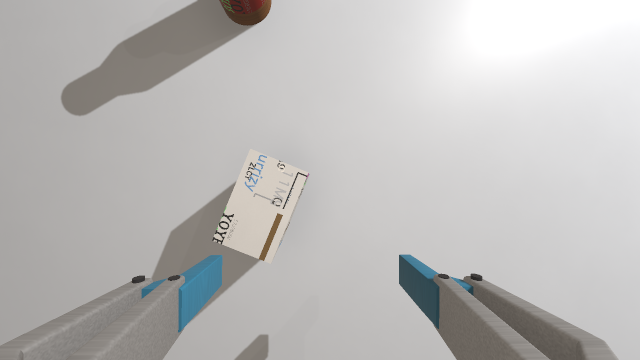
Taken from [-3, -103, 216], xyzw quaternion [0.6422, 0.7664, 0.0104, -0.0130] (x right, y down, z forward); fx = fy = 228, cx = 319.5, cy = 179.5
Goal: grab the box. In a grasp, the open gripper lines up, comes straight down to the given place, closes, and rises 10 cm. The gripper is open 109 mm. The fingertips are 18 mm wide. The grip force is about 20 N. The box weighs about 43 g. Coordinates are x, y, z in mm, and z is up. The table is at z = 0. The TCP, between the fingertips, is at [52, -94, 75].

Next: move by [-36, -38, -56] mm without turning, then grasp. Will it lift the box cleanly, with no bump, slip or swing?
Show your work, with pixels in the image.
Open fingertips: [211, 195] and [339, 196]
Their height above the table: 19 mm
Way in: clear.
The fingers overlap it by 40 mm from their tips.
Width at the pads: 53 mm
Once gripped, the pads press on it about 10° from head-on.
Weight: about 43 g
Center of mass: [268, 202], 4 mm horizontally from the middle of where it's gripped
The pads can hold that.
Answer: Yes
